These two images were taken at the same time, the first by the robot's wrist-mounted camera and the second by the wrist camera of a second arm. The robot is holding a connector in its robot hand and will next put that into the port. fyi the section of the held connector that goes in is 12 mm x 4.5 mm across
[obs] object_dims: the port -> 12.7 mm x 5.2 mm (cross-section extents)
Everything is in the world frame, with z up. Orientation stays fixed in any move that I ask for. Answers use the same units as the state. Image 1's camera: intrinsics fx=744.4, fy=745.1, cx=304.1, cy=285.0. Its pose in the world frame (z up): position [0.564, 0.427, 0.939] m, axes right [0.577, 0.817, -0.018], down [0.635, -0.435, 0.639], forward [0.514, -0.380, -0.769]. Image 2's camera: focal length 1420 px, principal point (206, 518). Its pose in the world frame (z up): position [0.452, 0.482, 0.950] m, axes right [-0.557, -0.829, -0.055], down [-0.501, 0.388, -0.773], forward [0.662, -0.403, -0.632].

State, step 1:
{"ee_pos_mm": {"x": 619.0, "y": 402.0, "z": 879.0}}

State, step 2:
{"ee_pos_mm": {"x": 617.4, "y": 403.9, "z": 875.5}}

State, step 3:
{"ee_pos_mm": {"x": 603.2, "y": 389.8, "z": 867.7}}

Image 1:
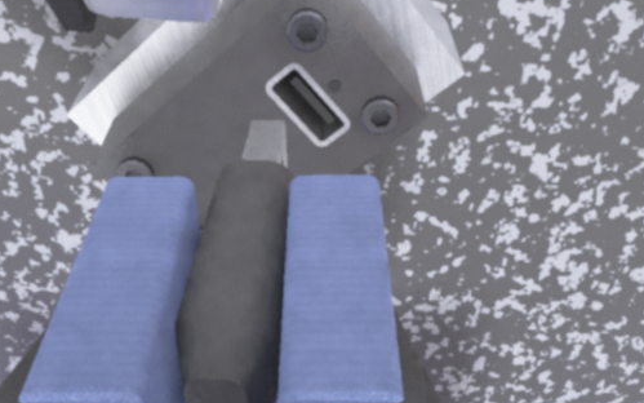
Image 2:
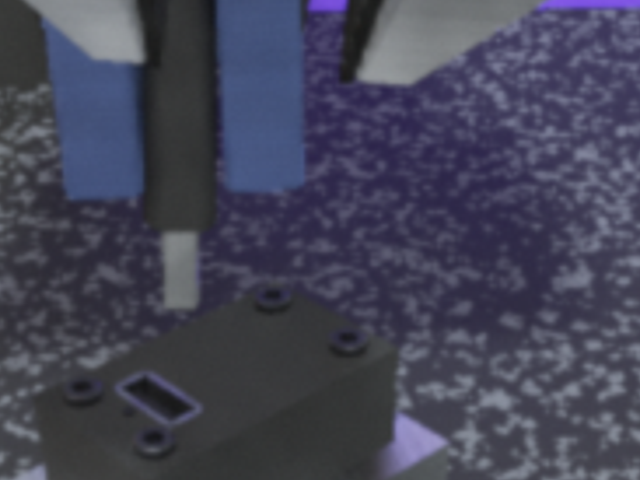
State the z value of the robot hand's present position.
867.7
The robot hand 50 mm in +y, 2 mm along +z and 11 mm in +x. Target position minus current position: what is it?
{"x": 11.0, "y": 50.0, "z": 2.0}
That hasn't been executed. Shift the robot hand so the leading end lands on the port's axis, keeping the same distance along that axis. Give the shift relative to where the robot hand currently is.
{"x": 4.4, "y": 2.9, "z": 0.0}
